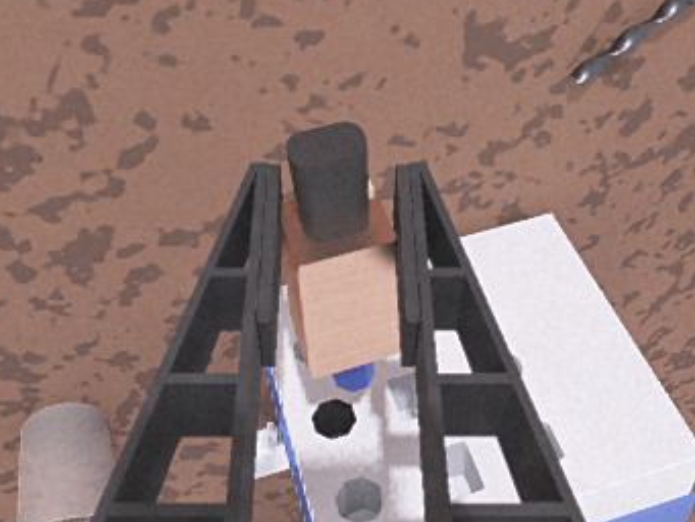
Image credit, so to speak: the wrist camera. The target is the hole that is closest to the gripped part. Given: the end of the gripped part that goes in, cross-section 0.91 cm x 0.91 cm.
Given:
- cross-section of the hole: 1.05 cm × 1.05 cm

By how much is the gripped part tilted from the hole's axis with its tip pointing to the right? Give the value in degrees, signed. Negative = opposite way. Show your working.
Tip at (352, 374)
50 mm back along its center line: (335, 222)
If it were straight, that would be at (335, 222)
The difference has a component of 0.0 px to the left
At about 5.55 px/mm, that's 0.0 / 5.55 = 0.0 mm
Its rear end leans asin(0.0 / 50) = 0° that way
=> 0
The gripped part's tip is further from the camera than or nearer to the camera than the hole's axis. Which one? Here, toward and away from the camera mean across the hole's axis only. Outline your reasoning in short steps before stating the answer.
Tip at (352, 374), hole at (333, 418)
Gap along the axis ≈ 23.0 mm
Pushed straight in, it lands at (358, 426)
Its miss has a component of 11.3 px nearer to the camera
Scale that way ≈ 3.73 px/mm
Offset = 11.3 / 3.73 = 3.0 mm
=> Nearer
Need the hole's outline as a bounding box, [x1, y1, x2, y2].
[311, 399, 356, 439]
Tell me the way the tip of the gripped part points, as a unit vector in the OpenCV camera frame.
[0.08, 0.70, 0.71]
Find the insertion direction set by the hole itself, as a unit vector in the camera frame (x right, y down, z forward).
[0.08, 0.70, 0.71]
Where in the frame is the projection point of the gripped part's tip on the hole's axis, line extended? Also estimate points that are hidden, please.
(325, 366)
